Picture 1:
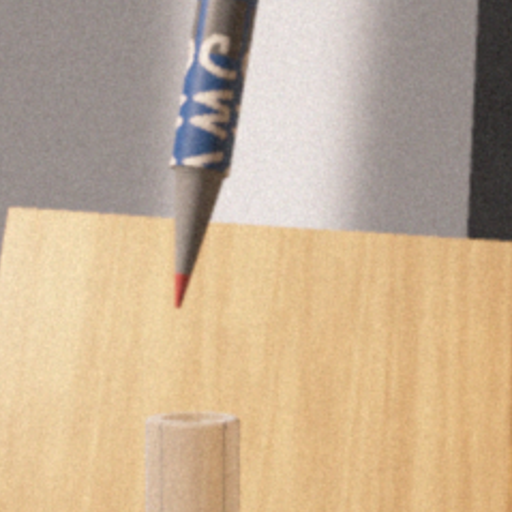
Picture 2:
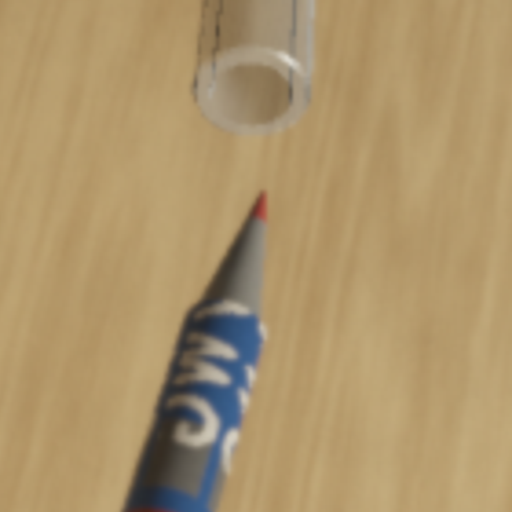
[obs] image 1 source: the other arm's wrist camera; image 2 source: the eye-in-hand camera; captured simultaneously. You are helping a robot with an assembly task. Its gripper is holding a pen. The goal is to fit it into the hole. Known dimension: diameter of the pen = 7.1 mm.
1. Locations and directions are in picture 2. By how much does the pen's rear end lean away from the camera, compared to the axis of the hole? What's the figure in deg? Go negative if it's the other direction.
1
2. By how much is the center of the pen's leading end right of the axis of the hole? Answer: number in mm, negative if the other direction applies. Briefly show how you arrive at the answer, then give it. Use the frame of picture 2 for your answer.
Leading end at (264, 193), hole at (251, 95)
Gap along the axis ≈ 13.1 mm
Pushed straight in, it lands at (269, 96)
Its miss has a component of 18.7 px right
Scale that way ≈ 10.41 px/mm
Offset = 18.7 / 10.41 = 1.8 mm
Answer: 1.8
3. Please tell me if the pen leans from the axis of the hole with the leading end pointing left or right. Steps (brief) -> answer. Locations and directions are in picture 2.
Leading end at (264, 193)
30 mm back along its center line: (184, 460)
If it were straight, that would be at (247, 467)
The difference has a component of 63.3 px left
At about 12.81 px/mm, that's 63.3 / 12.81 = 4.9 mm
Its rear end leans asin(4.9 / 30) = 9° that way, so its leading end points right
Answer: right
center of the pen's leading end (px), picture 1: (177, 308)
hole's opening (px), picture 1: (192, 417)
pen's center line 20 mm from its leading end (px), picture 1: (205, 138)
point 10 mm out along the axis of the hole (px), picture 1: (192, 334)
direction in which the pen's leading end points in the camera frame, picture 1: [-0.16, 0.98, 0.09]
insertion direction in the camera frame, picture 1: [0.00, 0.99, 0.11]
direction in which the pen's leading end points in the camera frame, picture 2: [0.27, -0.75, 0.60]
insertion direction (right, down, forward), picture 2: [0.11, -0.77, 0.63]
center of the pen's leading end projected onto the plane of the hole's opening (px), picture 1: (177, 417)
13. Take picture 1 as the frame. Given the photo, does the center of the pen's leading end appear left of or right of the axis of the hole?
left
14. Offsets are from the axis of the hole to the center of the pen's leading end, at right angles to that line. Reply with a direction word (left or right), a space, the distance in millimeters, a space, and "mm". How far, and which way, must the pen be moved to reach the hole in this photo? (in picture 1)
right 1.8 mm
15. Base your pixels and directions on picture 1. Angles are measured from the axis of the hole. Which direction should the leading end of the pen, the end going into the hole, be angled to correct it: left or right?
right
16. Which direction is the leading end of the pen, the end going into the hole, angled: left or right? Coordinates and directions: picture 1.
left
